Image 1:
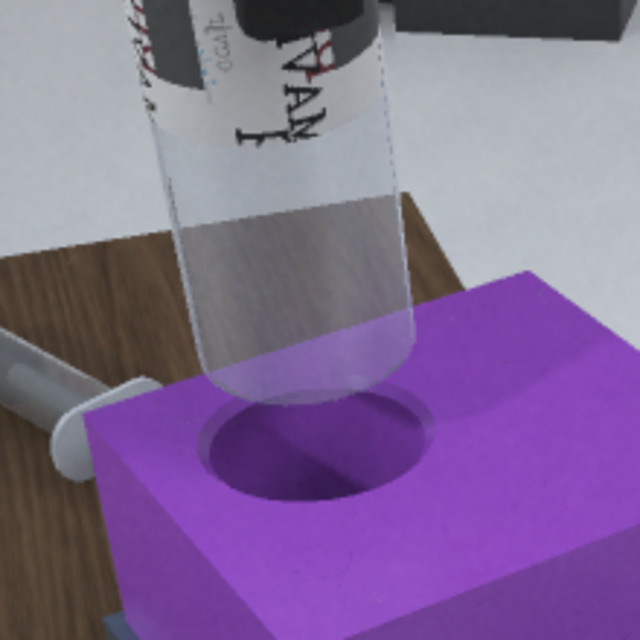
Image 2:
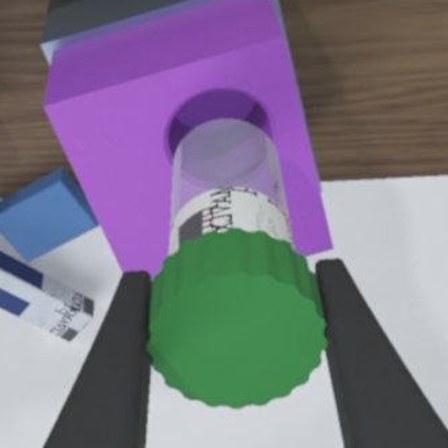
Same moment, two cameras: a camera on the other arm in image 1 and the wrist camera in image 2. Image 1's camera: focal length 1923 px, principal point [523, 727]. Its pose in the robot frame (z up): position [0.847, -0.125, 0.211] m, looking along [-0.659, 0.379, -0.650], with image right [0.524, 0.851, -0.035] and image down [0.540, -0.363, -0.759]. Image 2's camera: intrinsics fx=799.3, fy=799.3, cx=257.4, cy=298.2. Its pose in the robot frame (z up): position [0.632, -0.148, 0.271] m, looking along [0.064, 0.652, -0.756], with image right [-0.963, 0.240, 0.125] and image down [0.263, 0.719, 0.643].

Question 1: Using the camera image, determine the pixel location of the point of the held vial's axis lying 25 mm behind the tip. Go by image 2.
[229, 216]
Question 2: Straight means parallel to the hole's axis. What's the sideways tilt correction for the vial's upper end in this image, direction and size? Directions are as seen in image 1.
Right, 1.9°
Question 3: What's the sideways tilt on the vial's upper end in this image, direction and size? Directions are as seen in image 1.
Left, 1.9°
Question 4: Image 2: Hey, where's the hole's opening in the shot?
[221, 140]
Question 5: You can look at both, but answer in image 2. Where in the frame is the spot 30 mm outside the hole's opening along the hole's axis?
[232, 201]
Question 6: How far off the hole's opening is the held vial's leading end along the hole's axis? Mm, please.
12.8 mm
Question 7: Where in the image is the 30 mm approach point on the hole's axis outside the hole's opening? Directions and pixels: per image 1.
[290, 224]
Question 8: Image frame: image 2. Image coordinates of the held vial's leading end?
[226, 165]
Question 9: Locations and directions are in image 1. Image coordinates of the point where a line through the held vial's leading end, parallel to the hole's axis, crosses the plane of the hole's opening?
[318, 433]
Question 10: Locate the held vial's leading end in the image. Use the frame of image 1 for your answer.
[308, 348]
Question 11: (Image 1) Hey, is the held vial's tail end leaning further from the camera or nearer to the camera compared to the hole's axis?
Nearer
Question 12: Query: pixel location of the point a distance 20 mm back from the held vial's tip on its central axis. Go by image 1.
[285, 207]
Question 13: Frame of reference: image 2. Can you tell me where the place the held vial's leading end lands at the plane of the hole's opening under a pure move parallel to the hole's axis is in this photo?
[221, 141]
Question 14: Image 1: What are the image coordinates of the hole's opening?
[316, 435]
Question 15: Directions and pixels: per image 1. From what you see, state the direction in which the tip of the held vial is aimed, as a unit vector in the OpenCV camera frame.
[0.06, 0.71, 0.70]
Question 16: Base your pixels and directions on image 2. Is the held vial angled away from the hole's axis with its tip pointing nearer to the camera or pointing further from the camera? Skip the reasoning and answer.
Further
